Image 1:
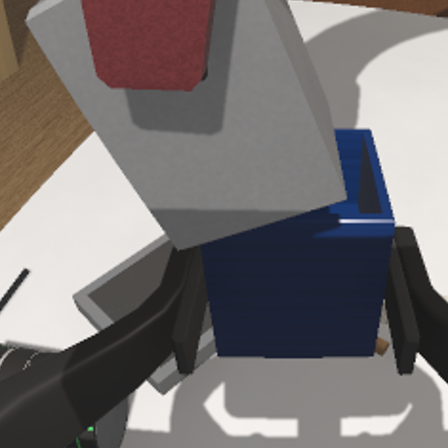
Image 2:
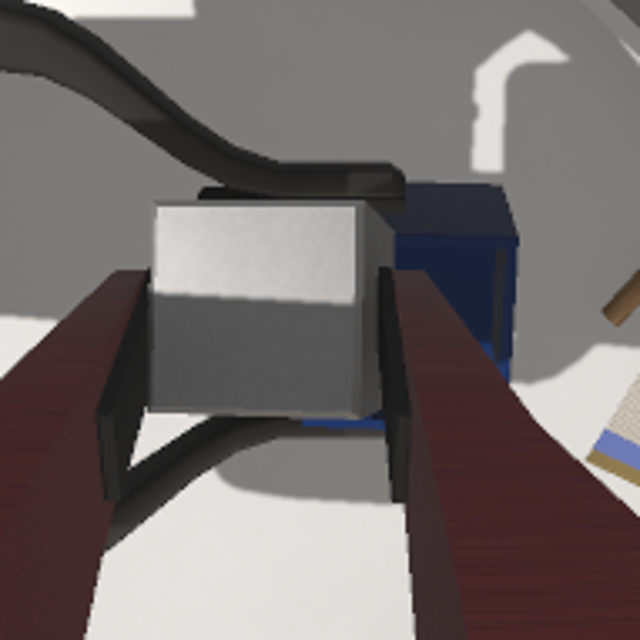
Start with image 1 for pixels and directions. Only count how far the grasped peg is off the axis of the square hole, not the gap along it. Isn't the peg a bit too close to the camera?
Yes
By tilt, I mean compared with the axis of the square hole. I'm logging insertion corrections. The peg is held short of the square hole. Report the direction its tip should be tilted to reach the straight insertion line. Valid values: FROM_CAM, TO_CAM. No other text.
TO_CAM
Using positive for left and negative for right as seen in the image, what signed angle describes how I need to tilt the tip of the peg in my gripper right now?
21°
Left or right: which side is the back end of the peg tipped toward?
Left
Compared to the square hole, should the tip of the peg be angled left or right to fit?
Left.
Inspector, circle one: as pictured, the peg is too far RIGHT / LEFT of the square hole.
Left
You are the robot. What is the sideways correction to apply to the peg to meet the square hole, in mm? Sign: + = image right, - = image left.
+5.2 mm
